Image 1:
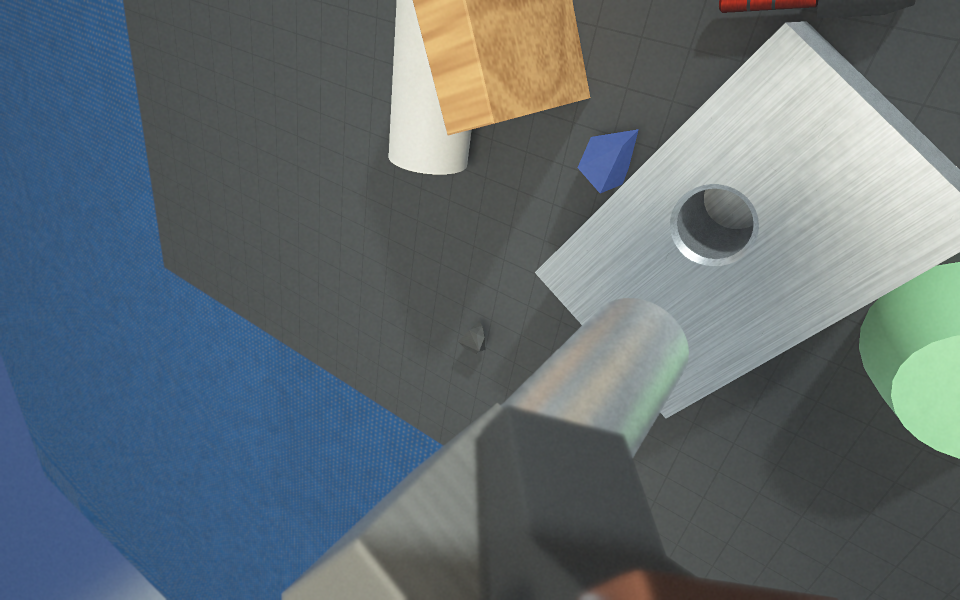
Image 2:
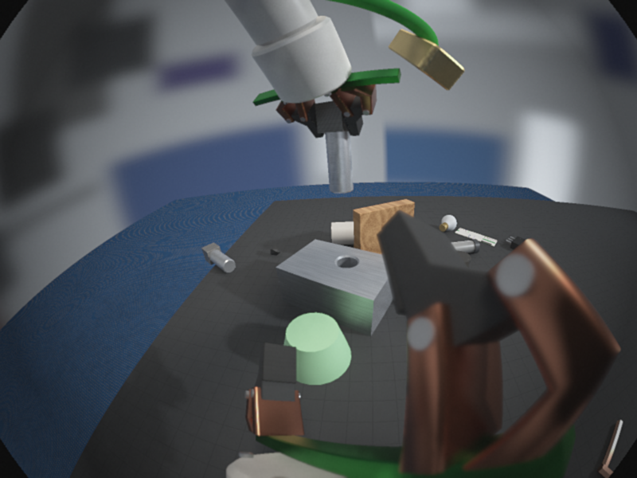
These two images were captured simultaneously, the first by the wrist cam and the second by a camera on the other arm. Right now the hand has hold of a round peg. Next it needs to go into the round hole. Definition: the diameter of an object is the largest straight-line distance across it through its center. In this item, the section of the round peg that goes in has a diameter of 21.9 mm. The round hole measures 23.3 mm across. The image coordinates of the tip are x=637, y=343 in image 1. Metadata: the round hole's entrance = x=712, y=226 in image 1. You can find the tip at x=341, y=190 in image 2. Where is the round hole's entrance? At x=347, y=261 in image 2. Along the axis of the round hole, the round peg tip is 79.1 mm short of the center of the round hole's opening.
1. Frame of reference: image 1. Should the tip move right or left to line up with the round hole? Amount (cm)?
0.35 cm left
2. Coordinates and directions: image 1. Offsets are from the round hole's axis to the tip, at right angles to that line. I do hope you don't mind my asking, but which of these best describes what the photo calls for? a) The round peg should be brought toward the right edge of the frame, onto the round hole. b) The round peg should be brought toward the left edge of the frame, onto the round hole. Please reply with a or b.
b
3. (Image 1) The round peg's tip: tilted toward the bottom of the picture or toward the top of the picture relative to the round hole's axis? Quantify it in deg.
0°
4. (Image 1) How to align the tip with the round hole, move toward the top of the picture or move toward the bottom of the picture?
up
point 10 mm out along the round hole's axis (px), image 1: x=704, y=235
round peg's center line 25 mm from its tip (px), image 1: x=591, y=402
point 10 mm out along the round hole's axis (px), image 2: x=346, y=253
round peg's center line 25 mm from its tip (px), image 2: x=339, y=164
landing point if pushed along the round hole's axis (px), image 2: x=344, y=263
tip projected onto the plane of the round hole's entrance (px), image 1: x=722, y=236
